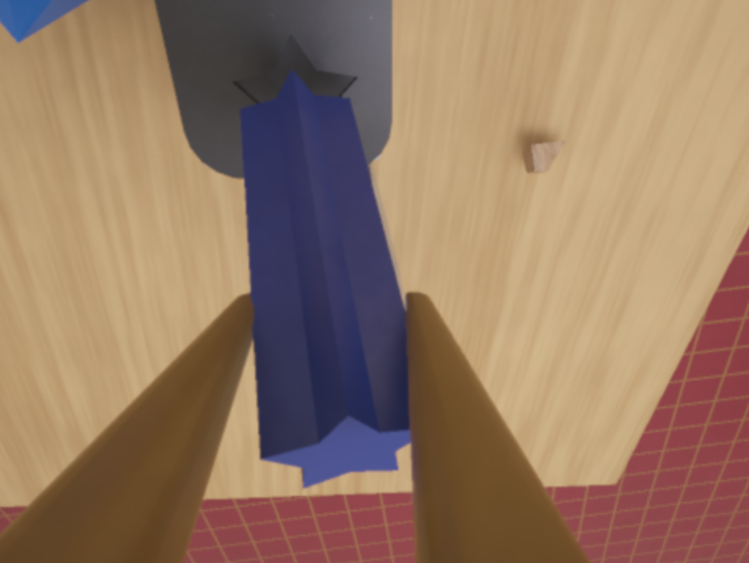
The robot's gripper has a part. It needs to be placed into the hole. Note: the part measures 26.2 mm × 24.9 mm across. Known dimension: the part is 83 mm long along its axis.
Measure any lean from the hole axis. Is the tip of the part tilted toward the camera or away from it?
toward
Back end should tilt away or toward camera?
toward
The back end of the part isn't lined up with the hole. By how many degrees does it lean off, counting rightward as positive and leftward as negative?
+9°
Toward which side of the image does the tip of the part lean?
Left
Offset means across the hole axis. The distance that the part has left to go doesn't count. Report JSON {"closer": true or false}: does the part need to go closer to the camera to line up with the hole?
{"closer": false}
